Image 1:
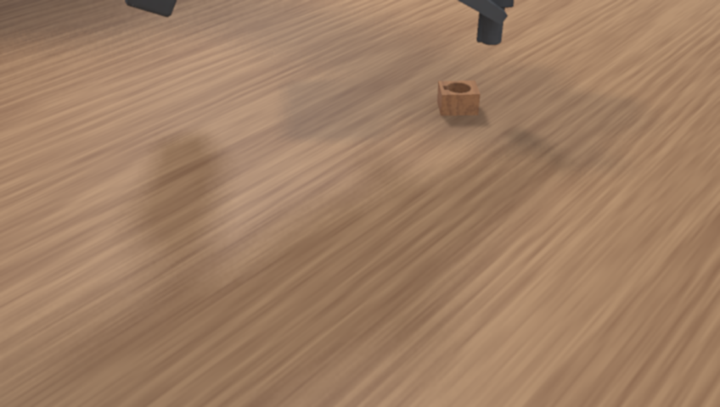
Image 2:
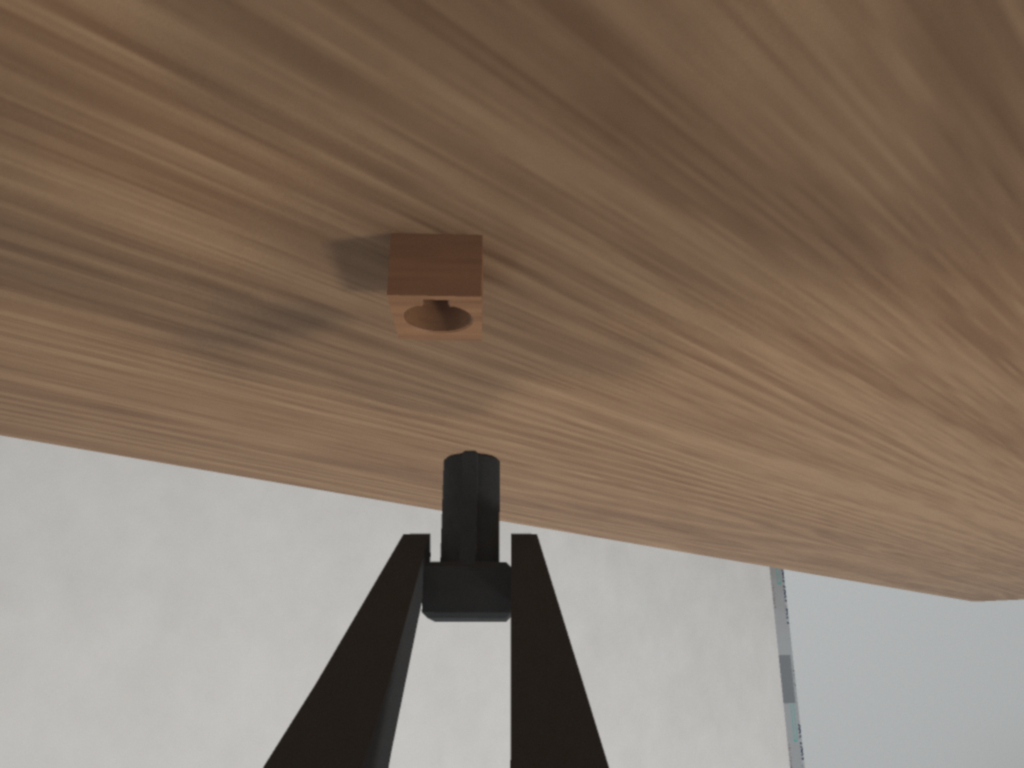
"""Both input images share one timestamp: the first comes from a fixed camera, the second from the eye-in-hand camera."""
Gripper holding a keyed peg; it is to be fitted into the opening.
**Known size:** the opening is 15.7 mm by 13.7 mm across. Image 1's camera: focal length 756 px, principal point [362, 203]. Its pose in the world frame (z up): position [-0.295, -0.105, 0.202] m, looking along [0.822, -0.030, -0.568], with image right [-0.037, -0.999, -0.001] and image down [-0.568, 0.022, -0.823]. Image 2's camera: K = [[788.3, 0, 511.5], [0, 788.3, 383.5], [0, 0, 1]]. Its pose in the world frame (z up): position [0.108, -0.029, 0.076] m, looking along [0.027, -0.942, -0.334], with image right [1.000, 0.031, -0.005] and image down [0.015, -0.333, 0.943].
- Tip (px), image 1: [490, 41]
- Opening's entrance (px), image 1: [458, 87]
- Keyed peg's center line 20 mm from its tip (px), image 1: [494, 7]
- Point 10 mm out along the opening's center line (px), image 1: [460, 71]
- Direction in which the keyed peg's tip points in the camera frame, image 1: [0.00, 0.82, 0.57]
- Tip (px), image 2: [471, 459]
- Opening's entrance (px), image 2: [437, 319]
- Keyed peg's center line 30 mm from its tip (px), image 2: [468, 605]
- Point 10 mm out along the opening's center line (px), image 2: [435, 365]
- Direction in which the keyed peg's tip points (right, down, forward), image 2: [0.00, -0.94, 0.33]
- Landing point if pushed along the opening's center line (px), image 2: [474, 351]
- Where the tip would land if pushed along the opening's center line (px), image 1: [486, 81]
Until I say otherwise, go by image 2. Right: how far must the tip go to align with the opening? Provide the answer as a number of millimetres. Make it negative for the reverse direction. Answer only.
-8.0
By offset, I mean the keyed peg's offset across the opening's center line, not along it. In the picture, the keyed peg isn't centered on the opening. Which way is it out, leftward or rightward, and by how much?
Rightward, 8.0 mm
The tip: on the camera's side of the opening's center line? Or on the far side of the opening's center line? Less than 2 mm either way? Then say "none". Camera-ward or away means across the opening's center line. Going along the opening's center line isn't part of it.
Far side
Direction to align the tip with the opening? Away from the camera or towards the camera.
Towards
